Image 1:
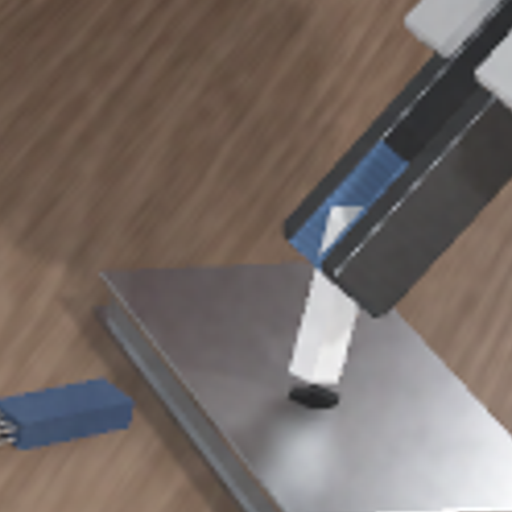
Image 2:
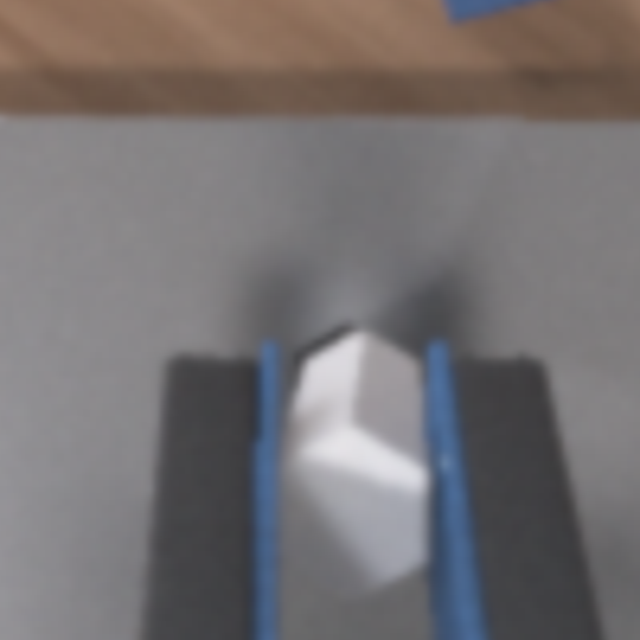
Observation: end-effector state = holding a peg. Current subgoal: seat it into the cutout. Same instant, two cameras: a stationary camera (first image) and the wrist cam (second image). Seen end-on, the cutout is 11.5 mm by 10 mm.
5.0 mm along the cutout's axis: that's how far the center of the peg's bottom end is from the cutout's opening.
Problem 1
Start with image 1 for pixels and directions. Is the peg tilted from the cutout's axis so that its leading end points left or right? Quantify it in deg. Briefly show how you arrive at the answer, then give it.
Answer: Leading end at (315, 371)
10 mm back along its center line: (327, 326)
If it were straight, that would be at (324, 325)
The difference has a component of 2.6 px right
At about 5.12 px/mm, that's 2.6 / 5.12 = 0.5 mm
Its tail end leans asin(0.5 / 10) = 3° that way, so its leading end points left
=> left, 3 degrees

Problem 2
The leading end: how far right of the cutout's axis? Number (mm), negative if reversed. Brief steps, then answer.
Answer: Leading end at (315, 371), cutout at (313, 396)
Gap along the axis ≈ 5.0 mm
Pushed straight in, it lands at (310, 393)
Its miss has a component of 3.9 px left
Scale that way ≈ 5.05 px/mm
Offset = 3.9 / 5.05 = 0.8 mm
=> -0.8

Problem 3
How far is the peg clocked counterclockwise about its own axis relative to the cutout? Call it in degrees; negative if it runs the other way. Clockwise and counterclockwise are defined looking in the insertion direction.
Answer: 0
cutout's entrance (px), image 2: (348, 385)
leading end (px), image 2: (363, 394)
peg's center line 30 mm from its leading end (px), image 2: (351, 496)
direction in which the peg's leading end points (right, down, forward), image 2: [0.10, 0.05, 0.99]
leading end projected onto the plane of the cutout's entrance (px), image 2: (363, 384)

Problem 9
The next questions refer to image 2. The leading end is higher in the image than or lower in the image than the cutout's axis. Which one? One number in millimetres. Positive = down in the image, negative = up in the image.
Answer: -0.1
